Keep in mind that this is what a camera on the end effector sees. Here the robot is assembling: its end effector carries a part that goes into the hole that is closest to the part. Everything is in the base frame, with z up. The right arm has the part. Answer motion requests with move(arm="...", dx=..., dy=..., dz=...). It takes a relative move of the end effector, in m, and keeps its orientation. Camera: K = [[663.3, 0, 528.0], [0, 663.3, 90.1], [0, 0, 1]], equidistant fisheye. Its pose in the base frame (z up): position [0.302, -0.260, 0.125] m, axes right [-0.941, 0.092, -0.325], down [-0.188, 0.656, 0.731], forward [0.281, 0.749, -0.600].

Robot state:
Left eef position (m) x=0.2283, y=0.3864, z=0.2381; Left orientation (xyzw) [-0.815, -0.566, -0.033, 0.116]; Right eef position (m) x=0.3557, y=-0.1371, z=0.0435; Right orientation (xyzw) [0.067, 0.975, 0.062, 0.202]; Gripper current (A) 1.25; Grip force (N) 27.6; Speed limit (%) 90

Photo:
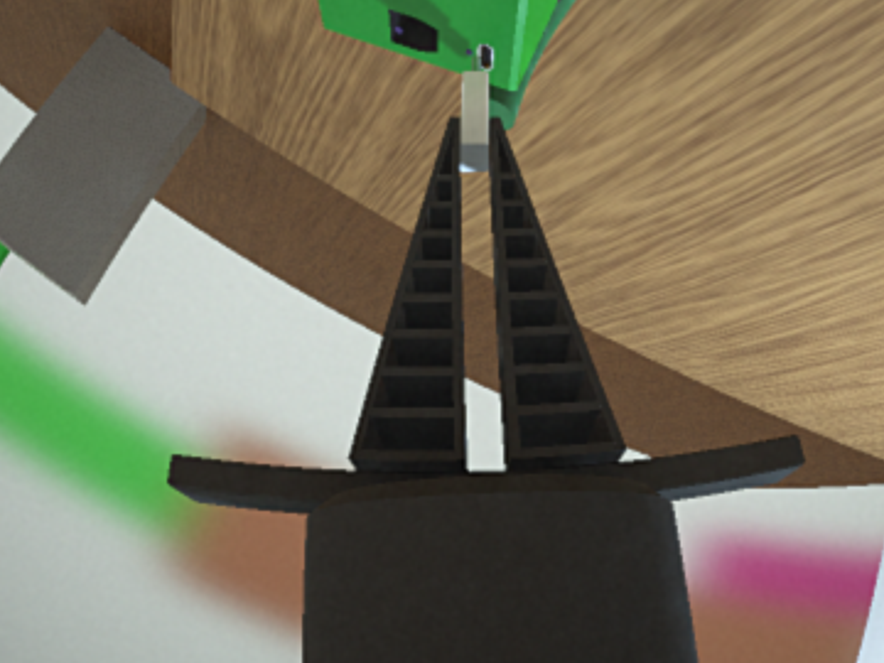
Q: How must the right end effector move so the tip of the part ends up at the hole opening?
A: move(arm="right", dx=-0.0016, dy=-0.0012, dz=-0.0027)

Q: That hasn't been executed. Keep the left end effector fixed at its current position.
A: move(arm="left", dx=0.0000, dy=0.0000, dz=0.0000)
